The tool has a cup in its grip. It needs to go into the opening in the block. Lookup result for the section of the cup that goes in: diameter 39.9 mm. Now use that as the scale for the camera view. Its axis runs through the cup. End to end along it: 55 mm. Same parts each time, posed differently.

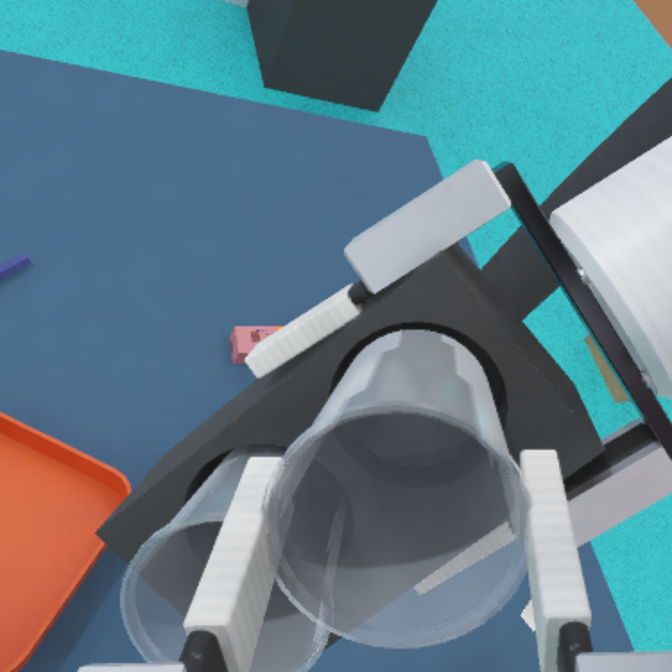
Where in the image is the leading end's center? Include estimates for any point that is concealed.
(416, 400)
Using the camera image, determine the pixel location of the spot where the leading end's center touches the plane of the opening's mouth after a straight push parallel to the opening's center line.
(416, 395)
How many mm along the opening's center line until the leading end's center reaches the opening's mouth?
2.9 mm

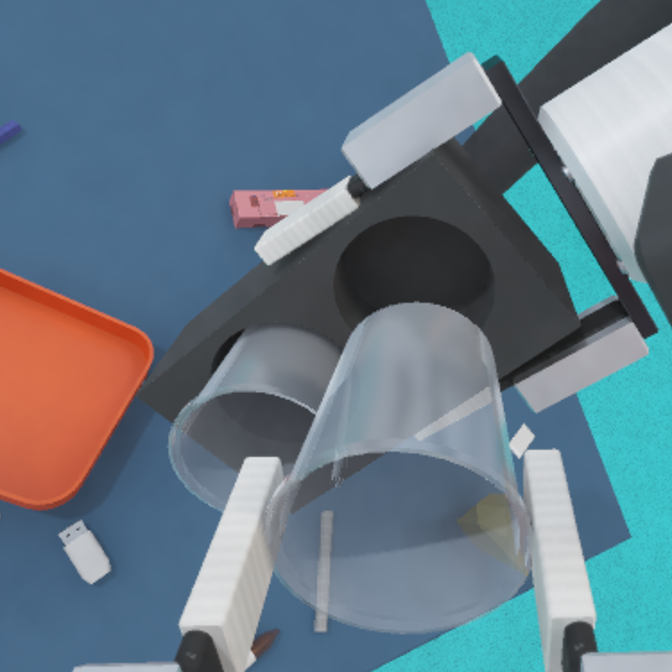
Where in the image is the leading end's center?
(418, 367)
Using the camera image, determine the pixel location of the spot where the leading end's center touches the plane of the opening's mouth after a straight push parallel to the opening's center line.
(423, 307)
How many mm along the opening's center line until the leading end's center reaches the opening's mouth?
31.2 mm
